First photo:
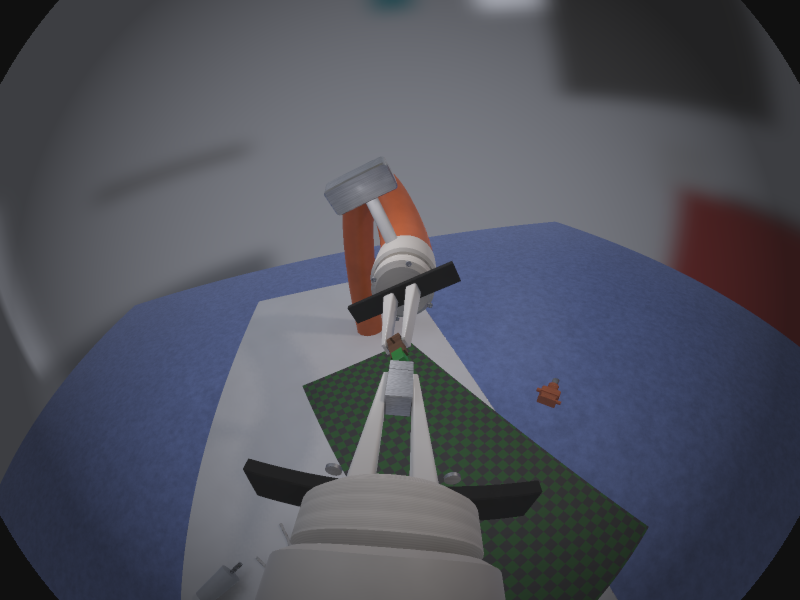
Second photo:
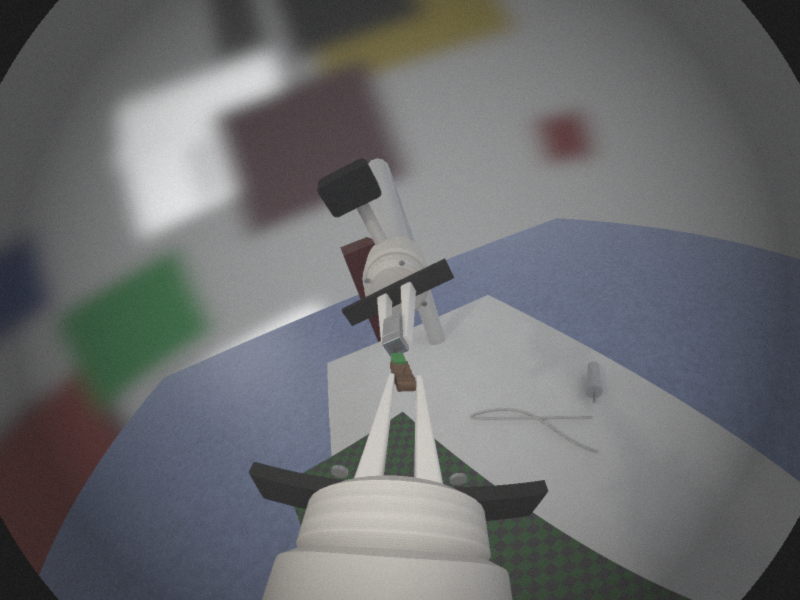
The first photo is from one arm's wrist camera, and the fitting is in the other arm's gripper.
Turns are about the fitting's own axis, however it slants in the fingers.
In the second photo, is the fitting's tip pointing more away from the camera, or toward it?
away

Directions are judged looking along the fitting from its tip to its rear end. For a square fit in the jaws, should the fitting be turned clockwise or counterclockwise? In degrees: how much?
5 degrees clockwise

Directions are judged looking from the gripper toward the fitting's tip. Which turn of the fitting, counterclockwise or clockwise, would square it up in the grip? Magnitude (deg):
5 degrees counterclockwise
